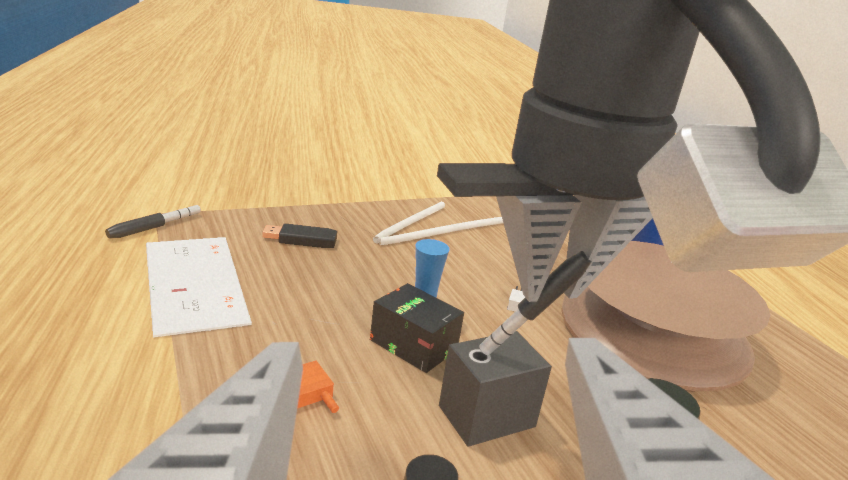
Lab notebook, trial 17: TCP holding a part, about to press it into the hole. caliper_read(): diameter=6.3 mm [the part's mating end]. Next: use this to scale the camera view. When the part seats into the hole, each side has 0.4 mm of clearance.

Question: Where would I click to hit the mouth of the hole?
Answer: x=479, y=356

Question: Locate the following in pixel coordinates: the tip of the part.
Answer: x=483, y=350

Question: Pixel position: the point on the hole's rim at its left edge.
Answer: x=472, y=354

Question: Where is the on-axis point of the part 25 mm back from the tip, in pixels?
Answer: x=518, y=318

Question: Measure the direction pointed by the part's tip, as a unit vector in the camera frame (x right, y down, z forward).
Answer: [-0.59, 0.66, 0.47]

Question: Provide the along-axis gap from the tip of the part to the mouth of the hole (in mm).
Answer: 1

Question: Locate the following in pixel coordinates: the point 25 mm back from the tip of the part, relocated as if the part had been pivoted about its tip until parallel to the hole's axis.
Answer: x=492, y=305

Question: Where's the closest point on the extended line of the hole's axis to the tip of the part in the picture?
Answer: x=480, y=354

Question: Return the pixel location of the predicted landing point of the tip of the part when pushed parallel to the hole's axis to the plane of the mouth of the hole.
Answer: x=483, y=352

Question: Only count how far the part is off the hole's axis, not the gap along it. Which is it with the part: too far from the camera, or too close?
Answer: Too far from the camera, 3 mm.

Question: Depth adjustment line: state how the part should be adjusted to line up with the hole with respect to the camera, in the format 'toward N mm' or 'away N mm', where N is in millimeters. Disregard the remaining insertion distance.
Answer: toward 3 mm

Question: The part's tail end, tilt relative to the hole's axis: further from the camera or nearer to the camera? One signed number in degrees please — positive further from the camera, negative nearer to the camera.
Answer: -3

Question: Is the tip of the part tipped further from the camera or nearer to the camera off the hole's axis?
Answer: Further

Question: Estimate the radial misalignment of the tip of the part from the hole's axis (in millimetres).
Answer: 3
